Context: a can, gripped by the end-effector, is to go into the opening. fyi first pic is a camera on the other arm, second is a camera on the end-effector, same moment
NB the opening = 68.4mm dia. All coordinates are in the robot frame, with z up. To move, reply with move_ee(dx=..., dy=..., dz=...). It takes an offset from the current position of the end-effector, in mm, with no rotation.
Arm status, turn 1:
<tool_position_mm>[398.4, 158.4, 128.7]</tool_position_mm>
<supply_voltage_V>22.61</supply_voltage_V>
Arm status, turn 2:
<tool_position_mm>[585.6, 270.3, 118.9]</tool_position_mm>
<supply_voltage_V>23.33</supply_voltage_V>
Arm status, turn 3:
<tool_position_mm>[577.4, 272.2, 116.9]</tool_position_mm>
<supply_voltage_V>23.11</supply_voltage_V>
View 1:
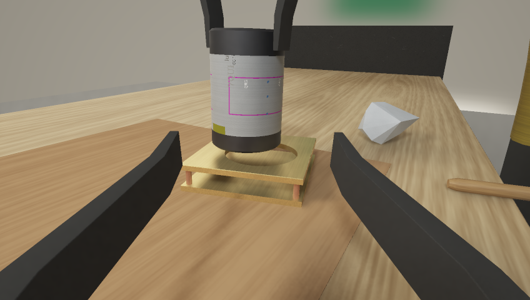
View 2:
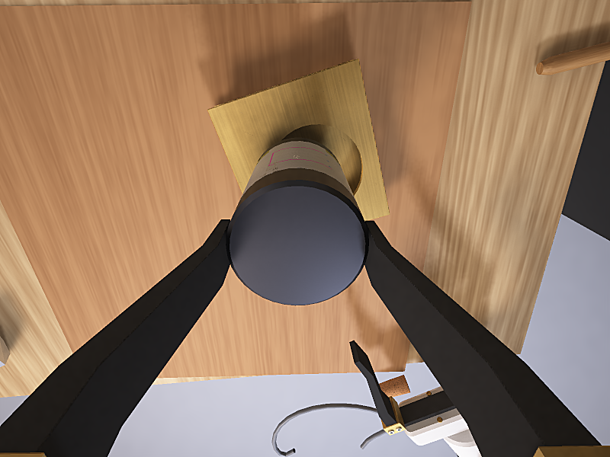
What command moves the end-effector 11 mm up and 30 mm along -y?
move_ee(dx=0.0, dy=-30.0, dz=11.0)
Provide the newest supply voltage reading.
23.11 V
